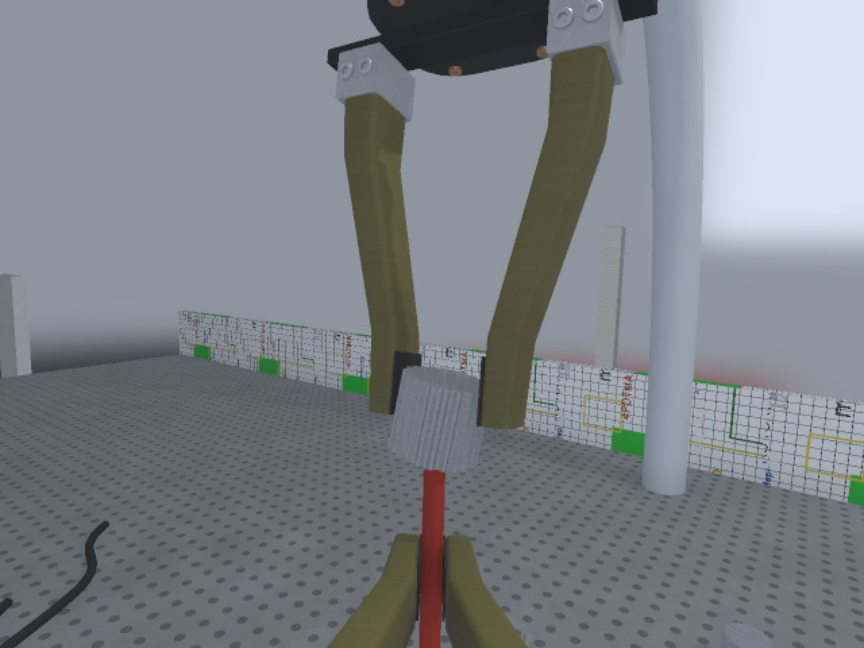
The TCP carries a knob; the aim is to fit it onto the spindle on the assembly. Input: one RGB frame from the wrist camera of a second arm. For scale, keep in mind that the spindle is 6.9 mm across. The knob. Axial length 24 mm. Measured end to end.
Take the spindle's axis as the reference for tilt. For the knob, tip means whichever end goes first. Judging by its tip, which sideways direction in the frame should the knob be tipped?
Right
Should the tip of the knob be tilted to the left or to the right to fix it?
The tip should be tilted to the right.
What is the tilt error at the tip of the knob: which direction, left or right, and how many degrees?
Left, 10°
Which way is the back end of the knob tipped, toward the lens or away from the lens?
Toward the lens
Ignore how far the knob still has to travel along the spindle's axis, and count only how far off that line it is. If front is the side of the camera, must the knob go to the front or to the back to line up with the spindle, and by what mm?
To the back, 4.0 mm.
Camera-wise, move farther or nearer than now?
Farther
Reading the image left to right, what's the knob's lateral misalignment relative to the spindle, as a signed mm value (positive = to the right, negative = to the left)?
-0.7 mm
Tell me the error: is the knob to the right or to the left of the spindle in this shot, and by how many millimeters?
To the left, 0.7 millimeters
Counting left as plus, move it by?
-0.7 mm
